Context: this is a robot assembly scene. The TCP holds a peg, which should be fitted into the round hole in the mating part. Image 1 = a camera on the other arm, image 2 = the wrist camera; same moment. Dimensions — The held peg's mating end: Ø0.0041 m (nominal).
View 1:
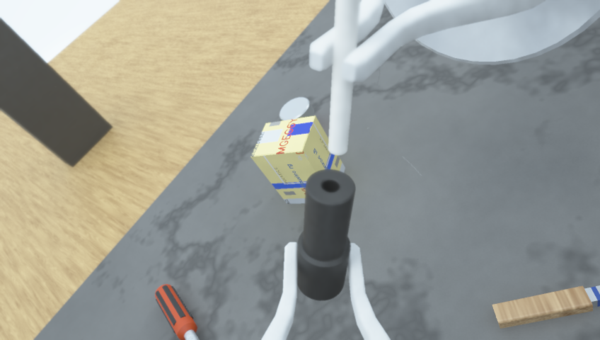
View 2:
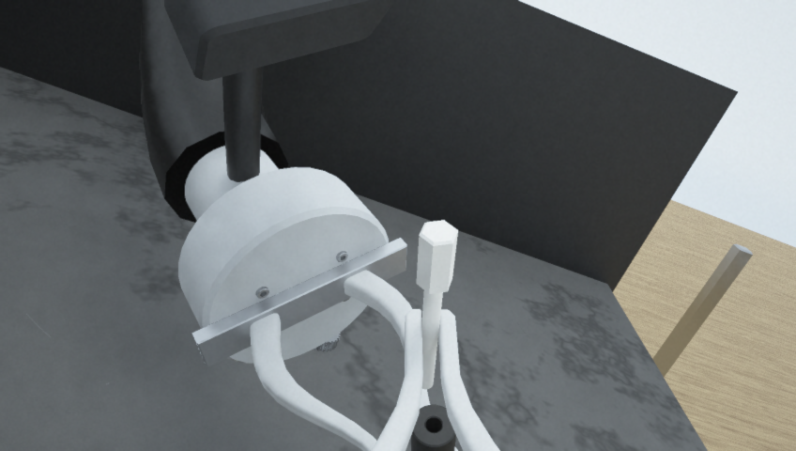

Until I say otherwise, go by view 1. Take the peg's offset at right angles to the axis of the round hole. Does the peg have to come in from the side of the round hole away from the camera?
No
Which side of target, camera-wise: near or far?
Near.
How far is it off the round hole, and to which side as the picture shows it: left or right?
0.7 mm to the right
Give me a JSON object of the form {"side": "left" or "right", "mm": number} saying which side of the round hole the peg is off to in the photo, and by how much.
{"side": "right", "mm": 0.7}
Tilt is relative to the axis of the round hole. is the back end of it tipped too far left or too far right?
left
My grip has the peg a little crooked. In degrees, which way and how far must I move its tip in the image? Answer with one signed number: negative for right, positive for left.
2°
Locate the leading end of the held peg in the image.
[337, 148]
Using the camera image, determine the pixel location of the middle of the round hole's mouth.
[330, 185]
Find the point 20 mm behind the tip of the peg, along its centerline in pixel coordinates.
[343, 67]
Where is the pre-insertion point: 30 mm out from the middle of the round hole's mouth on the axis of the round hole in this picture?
[342, 82]
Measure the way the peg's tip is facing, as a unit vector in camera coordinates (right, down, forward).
[0.01, 0.73, 0.68]
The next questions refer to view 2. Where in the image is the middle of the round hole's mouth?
[433, 424]
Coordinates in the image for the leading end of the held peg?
[425, 382]
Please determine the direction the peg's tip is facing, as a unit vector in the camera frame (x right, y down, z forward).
[-0.02, 0.74, 0.67]
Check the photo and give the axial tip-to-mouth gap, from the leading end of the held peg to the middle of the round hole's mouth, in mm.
15.6 mm
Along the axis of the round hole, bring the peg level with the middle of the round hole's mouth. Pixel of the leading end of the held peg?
[424, 413]
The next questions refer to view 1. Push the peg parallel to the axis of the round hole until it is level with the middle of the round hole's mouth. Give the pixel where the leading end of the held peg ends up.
[332, 197]
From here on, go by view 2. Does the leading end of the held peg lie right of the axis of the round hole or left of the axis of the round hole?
left
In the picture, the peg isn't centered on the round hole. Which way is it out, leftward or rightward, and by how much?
Leftward, 2.6 mm
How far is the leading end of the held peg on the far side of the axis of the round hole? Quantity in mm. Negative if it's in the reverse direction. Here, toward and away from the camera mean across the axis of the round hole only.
3.1
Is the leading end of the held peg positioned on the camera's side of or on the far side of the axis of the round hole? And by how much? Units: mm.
far side, 3.1 mm
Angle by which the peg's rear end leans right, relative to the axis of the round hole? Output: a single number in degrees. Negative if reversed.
2
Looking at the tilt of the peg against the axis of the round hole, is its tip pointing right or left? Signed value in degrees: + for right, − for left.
-2
